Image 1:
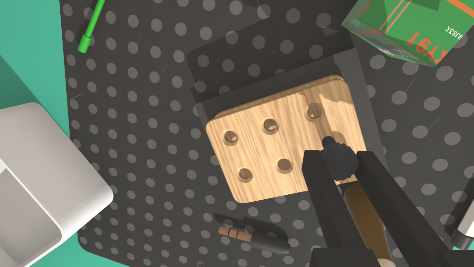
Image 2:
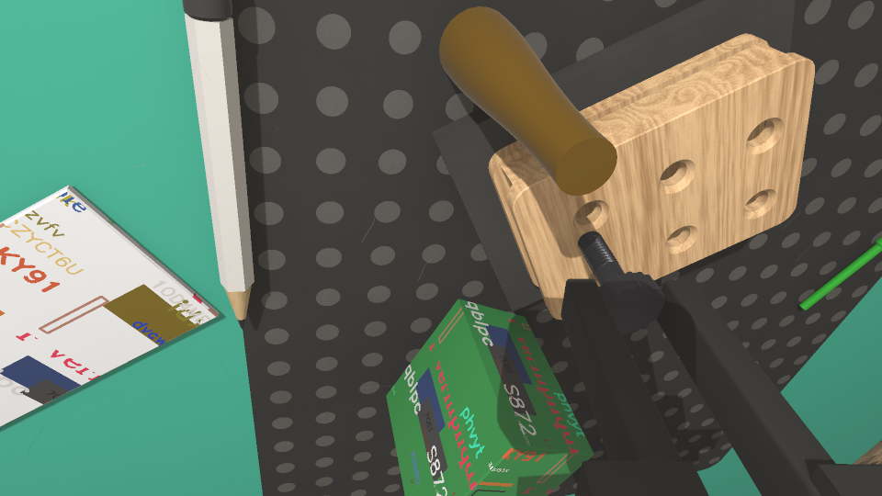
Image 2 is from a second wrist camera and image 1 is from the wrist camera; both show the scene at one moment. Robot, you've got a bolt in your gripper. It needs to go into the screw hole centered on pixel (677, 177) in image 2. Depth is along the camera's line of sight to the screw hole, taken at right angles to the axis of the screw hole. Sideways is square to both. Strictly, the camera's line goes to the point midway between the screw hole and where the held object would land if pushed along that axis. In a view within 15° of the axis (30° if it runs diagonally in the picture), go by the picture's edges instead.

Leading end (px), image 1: [328, 141]
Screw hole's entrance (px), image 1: [283, 165]
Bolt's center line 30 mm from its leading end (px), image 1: [337, 162]
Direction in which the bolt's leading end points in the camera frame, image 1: [0.15, -0.32, 0.94]
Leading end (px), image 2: [589, 240]
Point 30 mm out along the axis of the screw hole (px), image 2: [744, 235]
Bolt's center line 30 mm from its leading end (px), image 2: [628, 307]
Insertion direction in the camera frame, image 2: [-0.24, -0.61, 0.76]
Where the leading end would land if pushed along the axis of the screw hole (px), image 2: [588, 239]
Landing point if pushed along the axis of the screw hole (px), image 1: [328, 141]
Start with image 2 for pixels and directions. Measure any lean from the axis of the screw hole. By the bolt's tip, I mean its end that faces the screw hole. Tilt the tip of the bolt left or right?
Left
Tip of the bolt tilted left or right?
Right
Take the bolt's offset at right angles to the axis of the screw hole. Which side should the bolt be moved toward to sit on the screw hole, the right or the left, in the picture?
right
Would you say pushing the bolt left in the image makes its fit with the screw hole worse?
Yes
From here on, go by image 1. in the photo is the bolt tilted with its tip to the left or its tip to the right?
left
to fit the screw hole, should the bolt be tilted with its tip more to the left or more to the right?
right
